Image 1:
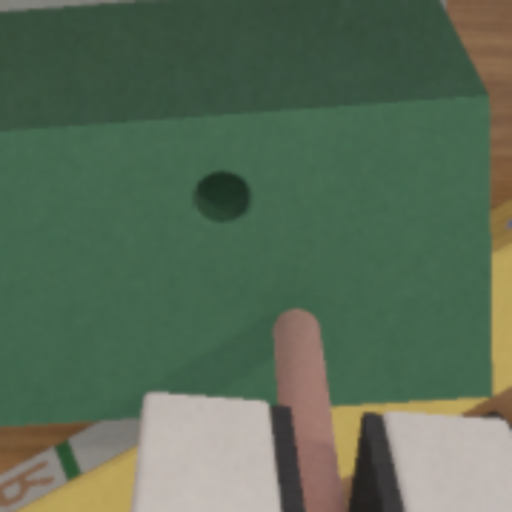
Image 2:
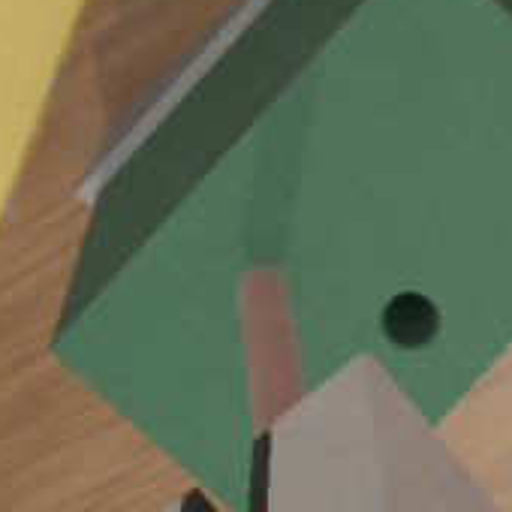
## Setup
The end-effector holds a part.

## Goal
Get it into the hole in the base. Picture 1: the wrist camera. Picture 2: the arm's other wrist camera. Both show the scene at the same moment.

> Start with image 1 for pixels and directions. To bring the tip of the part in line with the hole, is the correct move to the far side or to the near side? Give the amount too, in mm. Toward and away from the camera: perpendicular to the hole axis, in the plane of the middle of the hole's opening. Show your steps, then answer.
Image 1: tip at (296, 330), hole at (222, 199)
Image 2: tip at (260, 288), hole at (410, 320)
Let g be the gap along the axis, d the offset away from image 1's camera, and s the offset to the right in image 1
s ≈ 5.9 mm
In image 1 it looks 14.2 mm out along the axis: 0.43 g + 0.9 d - 0.04 s = 14.2
In image 2 it looks -4.3 mm out along the axis: 0.45 g - 0.63 d + 0.64 s = -4.3
Solving: g = 2.7 mm, d = 14.7 mm
Answer: Near side, 14.7 mm
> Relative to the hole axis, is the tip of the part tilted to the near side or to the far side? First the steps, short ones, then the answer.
Tip at (296, 330)
30 mm back along its center line: (310, 466)
If it were straight, that would be at (323, 504)
The difference has a component of 37.5 px to the near side
At about 9.82 px/mm, that's 37.5 / 9.82 = 3.8 mm
Its rear end leans asin(3.8 / 30) = 7° that way, so its tip points to the far side
Answer: Far side
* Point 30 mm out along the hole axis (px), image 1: (234, 348)
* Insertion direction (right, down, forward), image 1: [0.05, -0.36, 0.93]
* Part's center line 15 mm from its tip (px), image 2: (273, 374)
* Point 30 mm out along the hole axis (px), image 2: (428, 494)
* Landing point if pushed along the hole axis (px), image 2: (261, 276)
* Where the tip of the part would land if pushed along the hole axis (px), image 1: (294, 318)
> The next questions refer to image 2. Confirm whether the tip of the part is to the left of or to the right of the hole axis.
Left
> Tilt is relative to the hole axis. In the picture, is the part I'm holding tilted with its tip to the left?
Yes
